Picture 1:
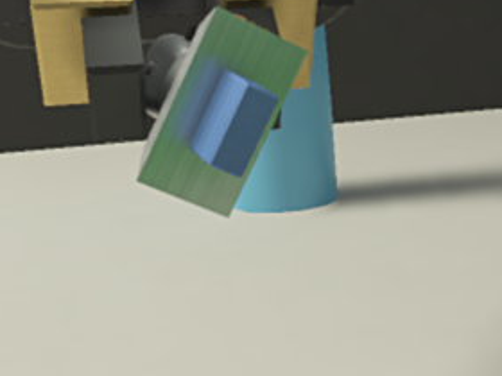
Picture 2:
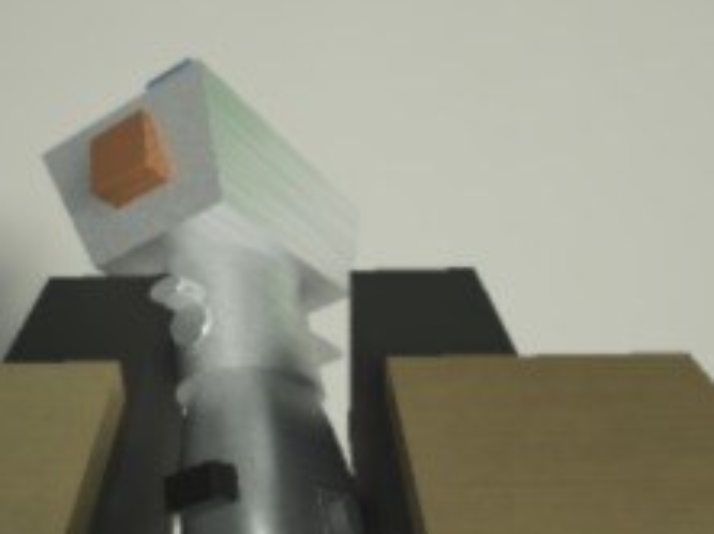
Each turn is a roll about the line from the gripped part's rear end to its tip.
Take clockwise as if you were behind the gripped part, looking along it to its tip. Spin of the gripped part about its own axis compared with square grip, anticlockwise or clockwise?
Anticlockwise
